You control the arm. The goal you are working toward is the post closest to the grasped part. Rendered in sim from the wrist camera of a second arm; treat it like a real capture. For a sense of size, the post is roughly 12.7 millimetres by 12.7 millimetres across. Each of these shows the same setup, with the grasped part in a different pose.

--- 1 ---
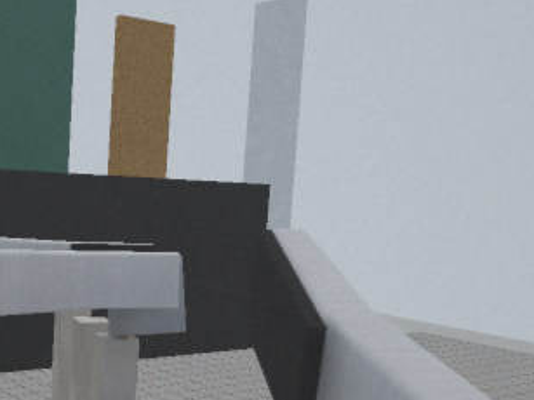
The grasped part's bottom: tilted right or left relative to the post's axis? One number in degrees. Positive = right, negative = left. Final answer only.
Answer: 6
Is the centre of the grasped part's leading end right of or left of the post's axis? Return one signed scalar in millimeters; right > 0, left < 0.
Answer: 10.5
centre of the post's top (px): (116, 336)
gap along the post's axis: 2.3 mm

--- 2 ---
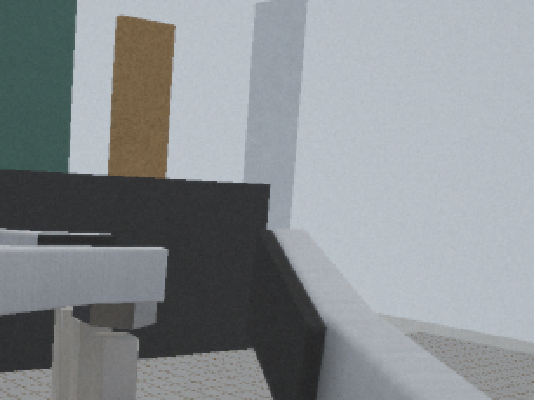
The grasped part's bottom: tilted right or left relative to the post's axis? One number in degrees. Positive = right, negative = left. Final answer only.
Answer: -1
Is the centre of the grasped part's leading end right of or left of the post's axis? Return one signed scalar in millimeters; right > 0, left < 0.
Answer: -1.4
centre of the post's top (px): (116, 336)
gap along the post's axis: 3.9 mm

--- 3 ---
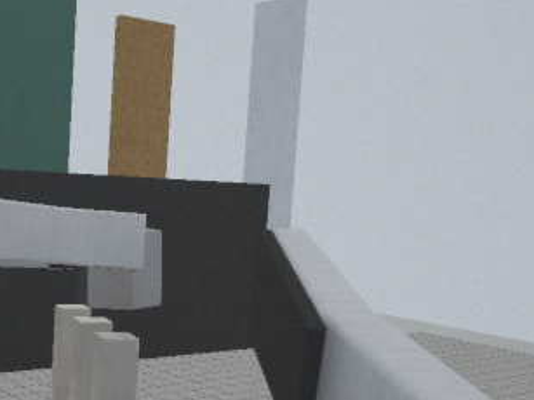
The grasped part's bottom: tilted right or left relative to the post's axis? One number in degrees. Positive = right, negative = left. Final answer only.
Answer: 3
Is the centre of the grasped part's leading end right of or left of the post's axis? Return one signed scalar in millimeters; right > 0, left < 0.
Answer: 0.1
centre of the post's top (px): (116, 336)
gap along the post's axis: 11.4 mm

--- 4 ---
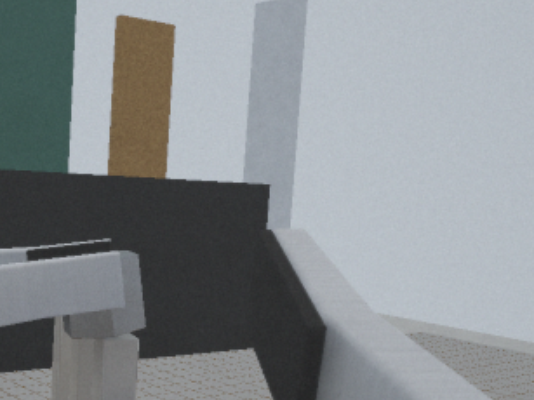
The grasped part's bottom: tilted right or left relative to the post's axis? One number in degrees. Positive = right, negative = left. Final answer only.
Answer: 9
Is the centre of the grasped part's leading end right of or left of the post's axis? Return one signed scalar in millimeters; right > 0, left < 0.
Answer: -4.4
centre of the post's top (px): (116, 336)
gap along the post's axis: 2.2 mm

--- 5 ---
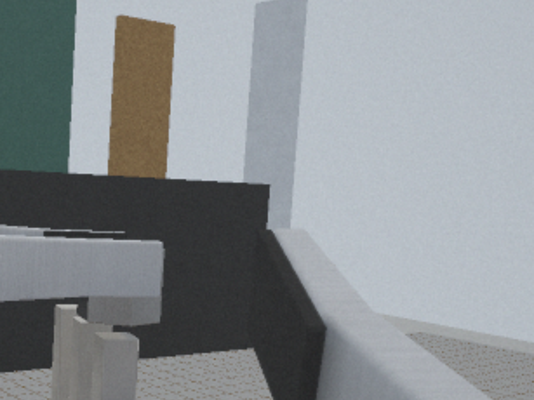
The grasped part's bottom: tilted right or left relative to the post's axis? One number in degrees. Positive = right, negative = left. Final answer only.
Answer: 0
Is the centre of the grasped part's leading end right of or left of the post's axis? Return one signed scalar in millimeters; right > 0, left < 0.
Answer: 0.0
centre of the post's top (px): (116, 336)
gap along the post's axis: 6.0 mm

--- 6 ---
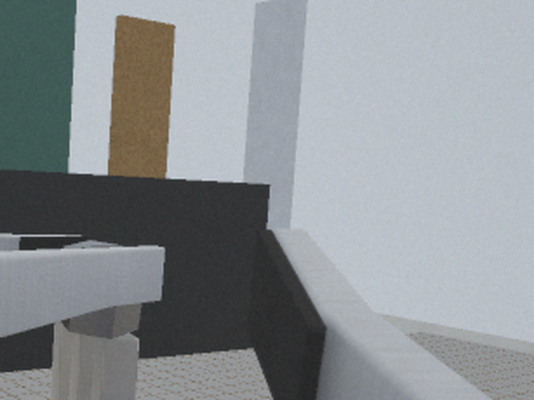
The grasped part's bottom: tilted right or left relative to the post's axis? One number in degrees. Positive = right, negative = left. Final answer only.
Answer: -4
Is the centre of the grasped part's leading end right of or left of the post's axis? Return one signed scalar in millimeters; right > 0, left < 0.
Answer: -7.4
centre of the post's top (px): (116, 336)
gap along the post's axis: 4.0 mm

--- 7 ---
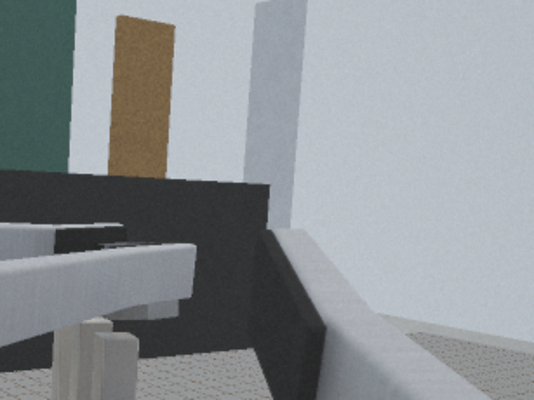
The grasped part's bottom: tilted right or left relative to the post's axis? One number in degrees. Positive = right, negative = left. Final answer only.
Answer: 4
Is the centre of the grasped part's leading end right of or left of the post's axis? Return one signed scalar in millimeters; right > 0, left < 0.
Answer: 6.4
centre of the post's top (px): (116, 336)
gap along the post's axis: 7.1 mm

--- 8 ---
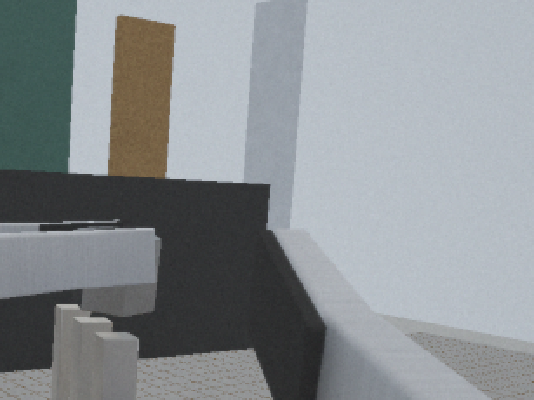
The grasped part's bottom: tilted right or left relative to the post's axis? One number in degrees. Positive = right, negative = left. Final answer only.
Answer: -2
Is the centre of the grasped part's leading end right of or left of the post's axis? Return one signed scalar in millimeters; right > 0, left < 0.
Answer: -2.1
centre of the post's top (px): (116, 336)
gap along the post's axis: 10.4 mm
